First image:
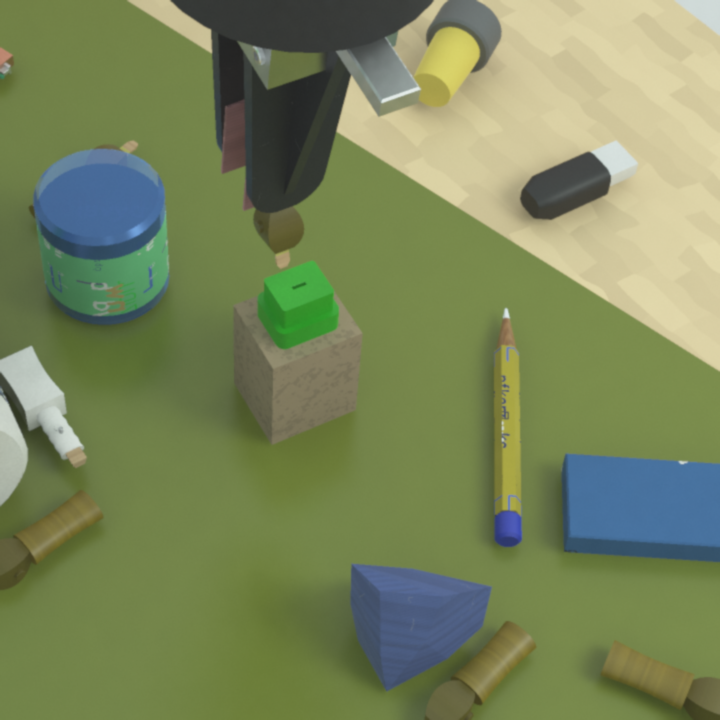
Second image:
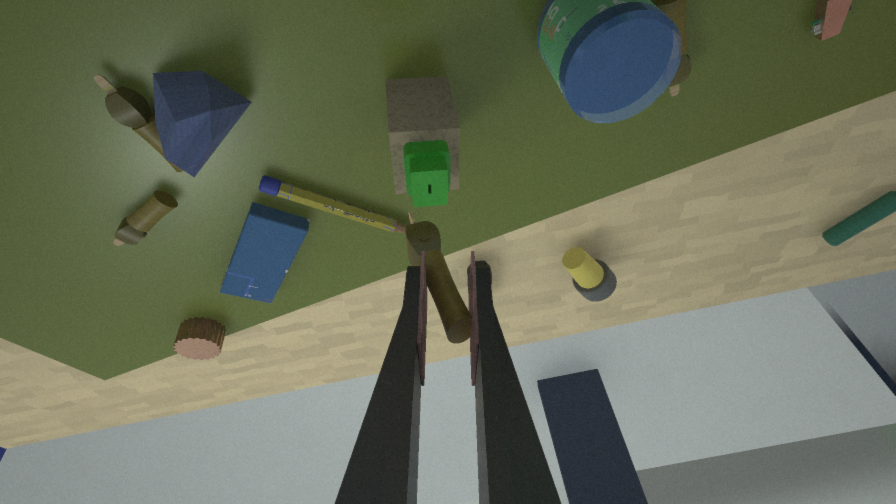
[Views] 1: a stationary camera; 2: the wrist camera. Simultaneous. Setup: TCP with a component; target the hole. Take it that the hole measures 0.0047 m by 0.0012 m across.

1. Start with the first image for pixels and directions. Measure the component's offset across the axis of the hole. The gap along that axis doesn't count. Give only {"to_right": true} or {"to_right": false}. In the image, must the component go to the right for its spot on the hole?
{"to_right": true}
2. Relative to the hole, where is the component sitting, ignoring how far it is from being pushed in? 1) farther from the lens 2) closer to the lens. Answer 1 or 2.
2
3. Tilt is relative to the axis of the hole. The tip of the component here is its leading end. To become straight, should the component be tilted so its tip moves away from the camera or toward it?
It should be tilted so its tip moves away from the camera.
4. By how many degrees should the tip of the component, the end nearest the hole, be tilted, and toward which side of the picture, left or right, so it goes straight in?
6° to the left
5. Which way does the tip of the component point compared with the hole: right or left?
Right
